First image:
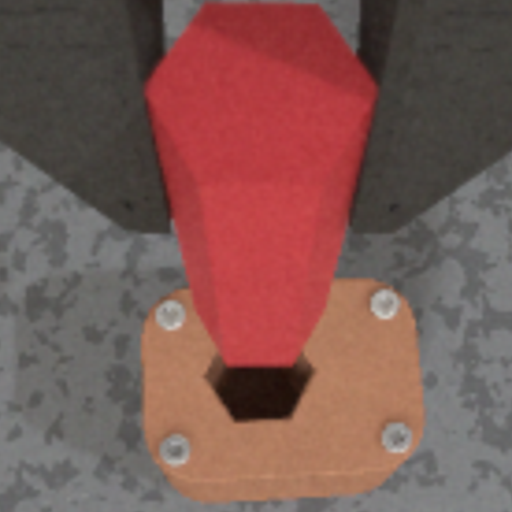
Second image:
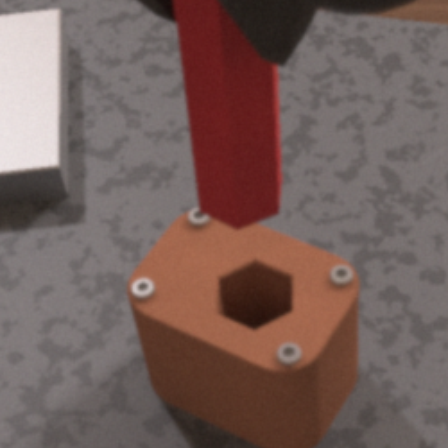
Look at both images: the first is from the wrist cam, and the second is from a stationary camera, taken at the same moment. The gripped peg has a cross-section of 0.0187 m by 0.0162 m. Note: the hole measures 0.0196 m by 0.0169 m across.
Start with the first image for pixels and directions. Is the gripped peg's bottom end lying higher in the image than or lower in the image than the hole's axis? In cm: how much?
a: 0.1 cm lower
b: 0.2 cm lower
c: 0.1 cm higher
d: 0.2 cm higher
c
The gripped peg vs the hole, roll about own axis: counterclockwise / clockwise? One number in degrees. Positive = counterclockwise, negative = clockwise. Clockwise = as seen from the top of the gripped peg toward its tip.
-4
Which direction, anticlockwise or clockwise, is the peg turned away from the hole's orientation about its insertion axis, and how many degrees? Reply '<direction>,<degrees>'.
clockwise,4
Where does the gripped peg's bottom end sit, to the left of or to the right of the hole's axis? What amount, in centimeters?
0.0 cm
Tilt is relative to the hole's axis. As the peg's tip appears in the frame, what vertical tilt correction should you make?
Tip tilted down
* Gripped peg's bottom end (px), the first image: [259, 310]
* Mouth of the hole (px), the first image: [259, 371]
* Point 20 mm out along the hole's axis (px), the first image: [259, 342]
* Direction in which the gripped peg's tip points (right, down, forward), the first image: [0.01, 0.26, 0.96]
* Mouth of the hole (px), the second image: [254, 294]
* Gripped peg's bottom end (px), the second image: [241, 196]
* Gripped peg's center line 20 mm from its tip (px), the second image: [235, 122]
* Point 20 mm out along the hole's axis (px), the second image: [248, 238]
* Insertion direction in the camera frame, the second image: [0.05, 0.58, 0.81]
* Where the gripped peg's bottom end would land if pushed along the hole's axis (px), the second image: [252, 297]
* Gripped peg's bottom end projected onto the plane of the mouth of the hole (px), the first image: [259, 366]
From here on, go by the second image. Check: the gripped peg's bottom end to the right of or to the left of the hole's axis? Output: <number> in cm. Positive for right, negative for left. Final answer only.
-0.1
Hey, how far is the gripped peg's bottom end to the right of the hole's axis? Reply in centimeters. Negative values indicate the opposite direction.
-0.1
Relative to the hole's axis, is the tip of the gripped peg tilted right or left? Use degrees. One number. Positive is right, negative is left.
-1
